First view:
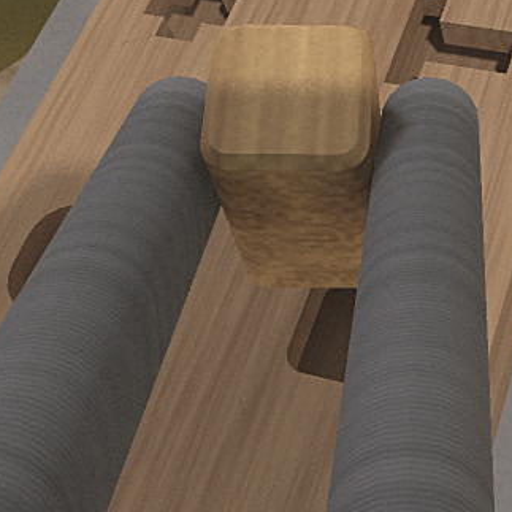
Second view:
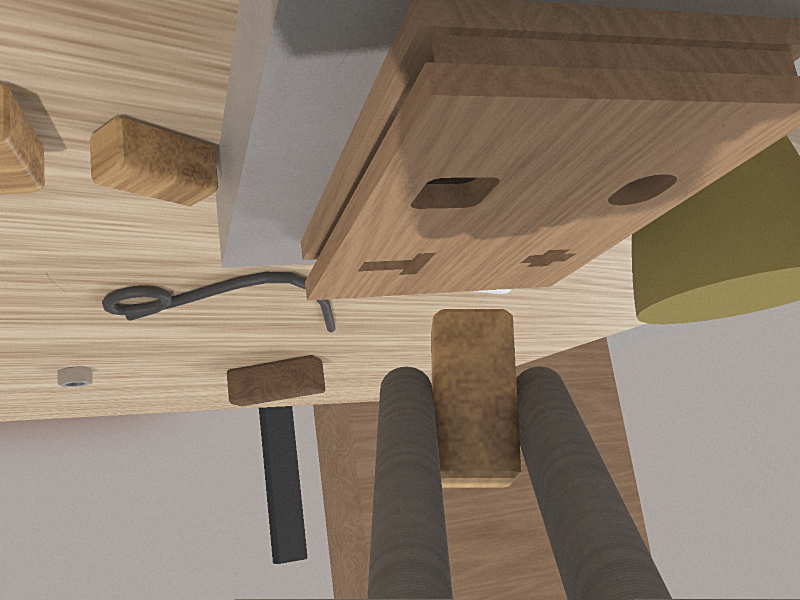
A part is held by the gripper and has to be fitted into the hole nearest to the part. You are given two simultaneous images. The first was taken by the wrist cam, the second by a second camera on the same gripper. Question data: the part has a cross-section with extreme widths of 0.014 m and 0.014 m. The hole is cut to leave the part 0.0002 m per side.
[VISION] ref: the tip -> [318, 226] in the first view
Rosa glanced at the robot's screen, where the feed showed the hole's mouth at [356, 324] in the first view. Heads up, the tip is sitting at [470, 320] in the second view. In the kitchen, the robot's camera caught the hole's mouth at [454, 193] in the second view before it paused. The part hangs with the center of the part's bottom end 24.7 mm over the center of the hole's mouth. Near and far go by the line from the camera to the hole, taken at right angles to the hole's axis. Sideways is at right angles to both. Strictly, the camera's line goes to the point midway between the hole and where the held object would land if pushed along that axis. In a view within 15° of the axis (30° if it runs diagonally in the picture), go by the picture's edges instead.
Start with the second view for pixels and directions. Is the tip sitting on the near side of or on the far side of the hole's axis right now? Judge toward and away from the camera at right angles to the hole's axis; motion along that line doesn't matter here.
Near side
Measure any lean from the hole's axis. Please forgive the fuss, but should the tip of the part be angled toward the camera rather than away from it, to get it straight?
Yes
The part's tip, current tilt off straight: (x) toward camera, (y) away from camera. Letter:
y
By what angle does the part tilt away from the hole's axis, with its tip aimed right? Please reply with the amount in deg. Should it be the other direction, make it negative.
7
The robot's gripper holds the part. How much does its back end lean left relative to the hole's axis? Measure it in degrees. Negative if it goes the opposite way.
7
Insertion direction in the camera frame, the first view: [0.13, 0.61, 0.78]
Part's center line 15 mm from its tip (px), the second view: [473, 402]
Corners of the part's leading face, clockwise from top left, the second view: [438, 308], [508, 308], [500, 330], [435, 330]
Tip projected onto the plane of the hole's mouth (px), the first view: [364, 328]
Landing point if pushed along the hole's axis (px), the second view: [449, 193]
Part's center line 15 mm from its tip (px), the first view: [304, 162]
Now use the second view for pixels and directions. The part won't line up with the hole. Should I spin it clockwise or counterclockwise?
Spin it 16° clockwise.
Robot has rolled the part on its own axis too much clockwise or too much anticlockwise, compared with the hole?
anticlockwise
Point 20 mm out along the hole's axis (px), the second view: [471, 295]
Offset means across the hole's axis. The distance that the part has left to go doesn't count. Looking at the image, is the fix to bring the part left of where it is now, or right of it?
The fix is to bring it right.
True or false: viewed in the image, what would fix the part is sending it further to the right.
True
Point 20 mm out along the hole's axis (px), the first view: [320, 243]
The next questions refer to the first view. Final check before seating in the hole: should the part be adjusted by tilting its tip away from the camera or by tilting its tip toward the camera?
It should be adjusted by tilting its tip 9° toward the camera.
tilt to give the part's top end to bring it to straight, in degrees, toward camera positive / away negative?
-9°
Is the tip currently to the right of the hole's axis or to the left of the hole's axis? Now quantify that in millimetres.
Right, 1 mm
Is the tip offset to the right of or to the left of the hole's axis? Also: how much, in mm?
Right, 1 mm
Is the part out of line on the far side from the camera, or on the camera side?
On the camera side, 1 mm.
